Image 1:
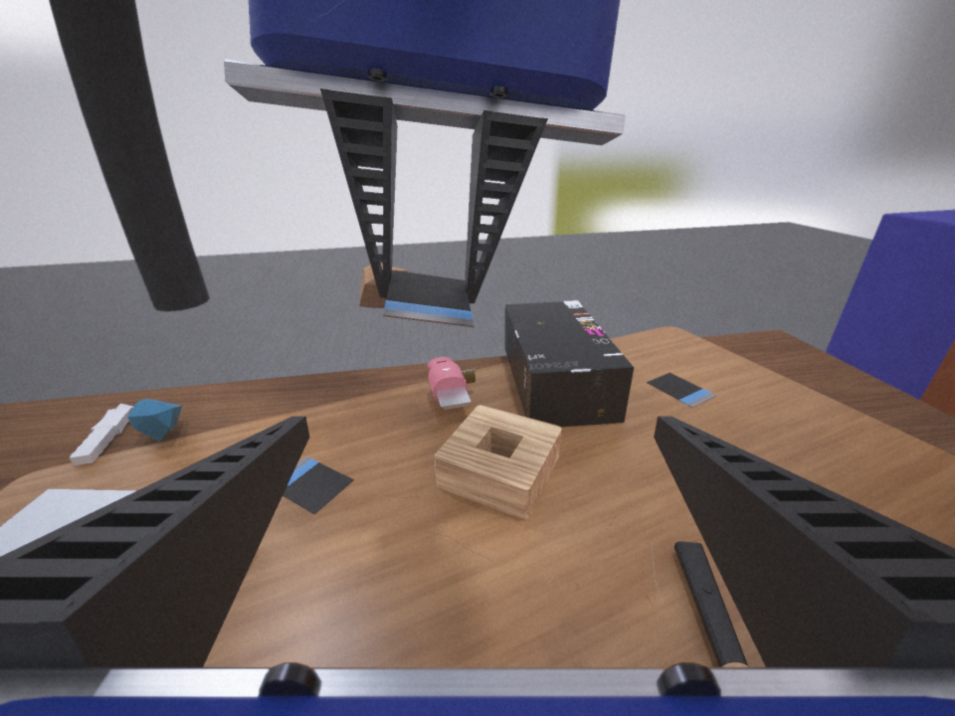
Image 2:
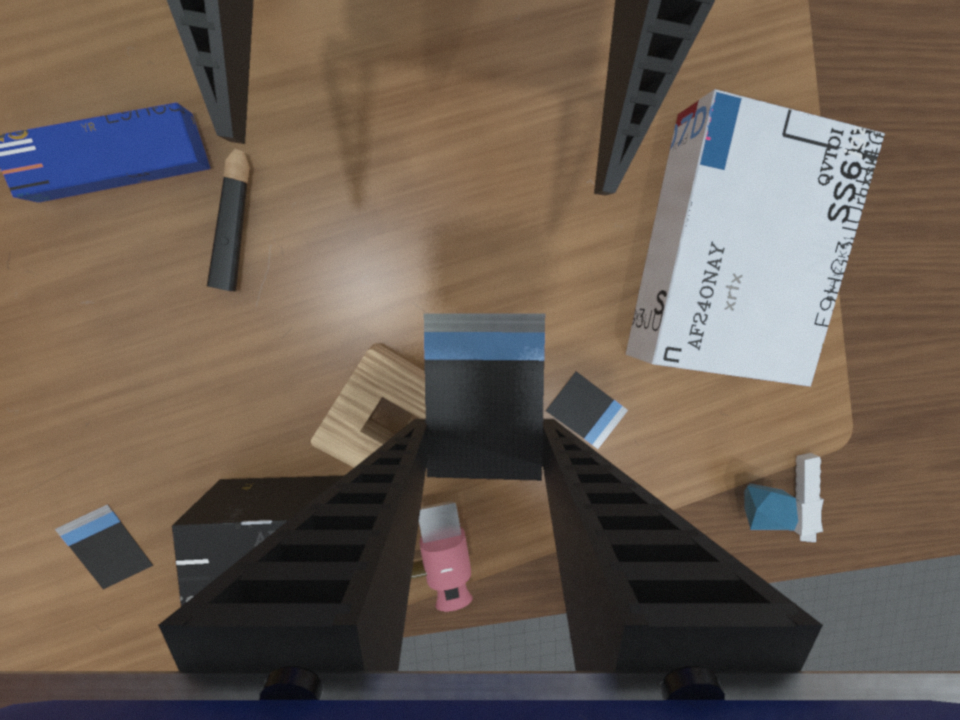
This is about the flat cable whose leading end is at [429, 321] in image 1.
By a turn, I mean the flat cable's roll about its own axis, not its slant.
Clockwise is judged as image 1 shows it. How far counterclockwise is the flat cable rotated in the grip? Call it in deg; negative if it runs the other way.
-4

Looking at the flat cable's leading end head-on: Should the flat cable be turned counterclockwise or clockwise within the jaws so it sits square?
counterclockwise

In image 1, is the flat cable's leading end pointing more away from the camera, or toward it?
toward
